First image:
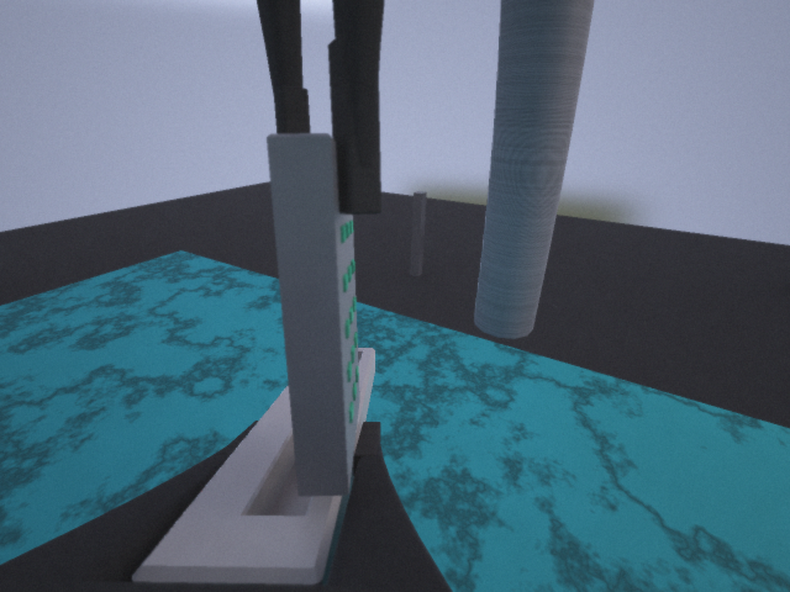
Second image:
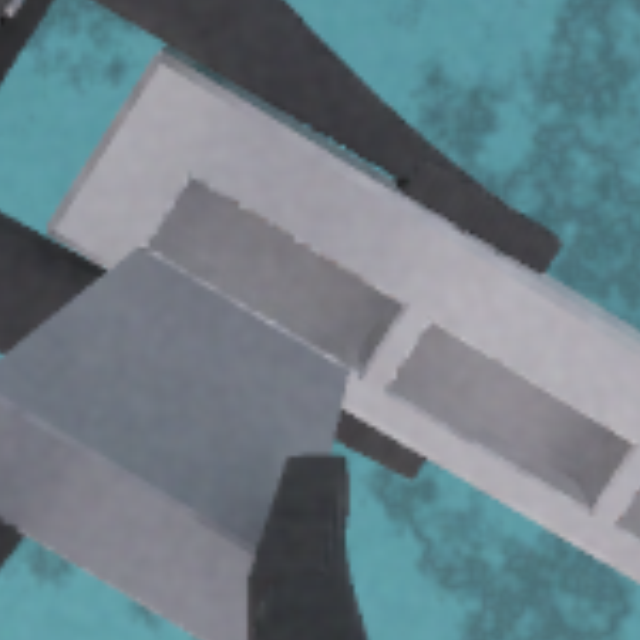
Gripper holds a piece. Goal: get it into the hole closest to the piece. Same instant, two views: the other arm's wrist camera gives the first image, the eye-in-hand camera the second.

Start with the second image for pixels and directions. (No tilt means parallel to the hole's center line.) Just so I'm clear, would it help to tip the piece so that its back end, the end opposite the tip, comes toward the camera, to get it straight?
No
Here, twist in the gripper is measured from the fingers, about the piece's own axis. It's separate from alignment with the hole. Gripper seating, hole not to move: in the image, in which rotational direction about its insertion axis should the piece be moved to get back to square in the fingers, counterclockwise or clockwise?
Counterclockwise
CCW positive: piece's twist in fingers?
-32°
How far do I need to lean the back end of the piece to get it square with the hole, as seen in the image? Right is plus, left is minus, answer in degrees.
7°
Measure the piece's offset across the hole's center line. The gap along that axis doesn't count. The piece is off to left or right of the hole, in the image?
Left
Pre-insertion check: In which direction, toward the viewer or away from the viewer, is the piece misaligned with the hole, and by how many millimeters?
Away from the viewer, 9.6 mm
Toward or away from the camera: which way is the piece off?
Away from the camera
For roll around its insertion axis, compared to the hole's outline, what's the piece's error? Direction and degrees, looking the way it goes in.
Counterclockwise 2°
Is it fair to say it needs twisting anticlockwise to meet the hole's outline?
No
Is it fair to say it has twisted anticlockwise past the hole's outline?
Yes
